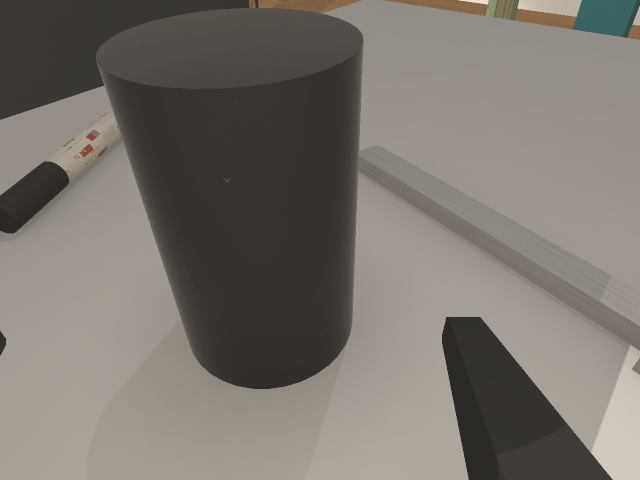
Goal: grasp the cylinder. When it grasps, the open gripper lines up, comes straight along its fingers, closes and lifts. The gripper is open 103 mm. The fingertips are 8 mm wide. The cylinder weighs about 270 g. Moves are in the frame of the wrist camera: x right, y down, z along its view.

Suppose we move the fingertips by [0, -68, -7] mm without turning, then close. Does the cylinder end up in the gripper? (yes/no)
no

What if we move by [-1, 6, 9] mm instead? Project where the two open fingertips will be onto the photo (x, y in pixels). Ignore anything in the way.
[22, 345] and [430, 342]

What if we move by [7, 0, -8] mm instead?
[4, 335] and [487, 332]

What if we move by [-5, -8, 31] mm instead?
[56, 282] and [398, 279]
